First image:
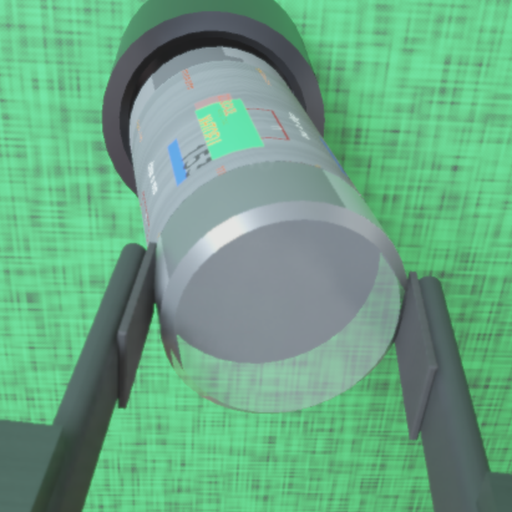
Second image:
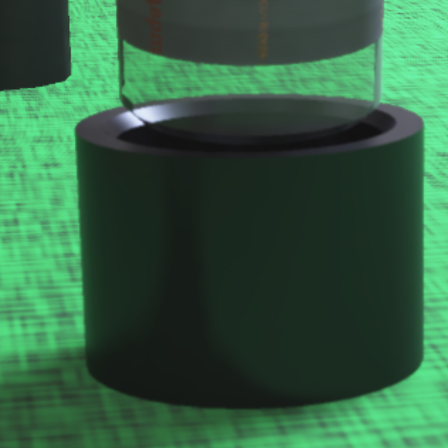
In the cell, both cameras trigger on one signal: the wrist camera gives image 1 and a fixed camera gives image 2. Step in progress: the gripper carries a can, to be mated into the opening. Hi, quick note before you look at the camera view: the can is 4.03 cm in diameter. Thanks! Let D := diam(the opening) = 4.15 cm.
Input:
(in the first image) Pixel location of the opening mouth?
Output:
(214, 127)

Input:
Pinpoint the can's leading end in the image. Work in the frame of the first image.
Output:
(214, 130)

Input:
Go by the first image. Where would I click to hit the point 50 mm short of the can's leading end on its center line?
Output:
(251, 226)

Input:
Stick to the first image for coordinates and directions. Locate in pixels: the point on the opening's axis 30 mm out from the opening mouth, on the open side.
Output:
(215, 177)

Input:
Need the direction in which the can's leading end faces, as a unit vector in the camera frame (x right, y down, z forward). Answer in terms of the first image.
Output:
[-0.19, -0.56, 0.81]

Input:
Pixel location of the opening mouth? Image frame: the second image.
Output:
(249, 123)

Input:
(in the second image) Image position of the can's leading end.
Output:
(250, 106)

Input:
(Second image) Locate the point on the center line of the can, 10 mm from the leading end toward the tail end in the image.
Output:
(250, 43)

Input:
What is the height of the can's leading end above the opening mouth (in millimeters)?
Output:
2.6 mm

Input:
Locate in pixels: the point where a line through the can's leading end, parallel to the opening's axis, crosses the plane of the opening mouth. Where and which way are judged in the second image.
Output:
(251, 123)

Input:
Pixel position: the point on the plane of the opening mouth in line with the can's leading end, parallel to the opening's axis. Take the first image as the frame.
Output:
(214, 126)

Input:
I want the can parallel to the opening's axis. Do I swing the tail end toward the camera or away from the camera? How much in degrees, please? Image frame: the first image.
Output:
0 degrees

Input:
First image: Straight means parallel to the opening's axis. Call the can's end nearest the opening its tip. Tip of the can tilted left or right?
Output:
Left

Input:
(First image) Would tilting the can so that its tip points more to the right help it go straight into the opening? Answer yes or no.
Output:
yes

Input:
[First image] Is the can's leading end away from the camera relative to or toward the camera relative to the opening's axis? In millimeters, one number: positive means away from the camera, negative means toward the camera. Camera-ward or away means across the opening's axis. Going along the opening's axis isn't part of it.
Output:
-0.2
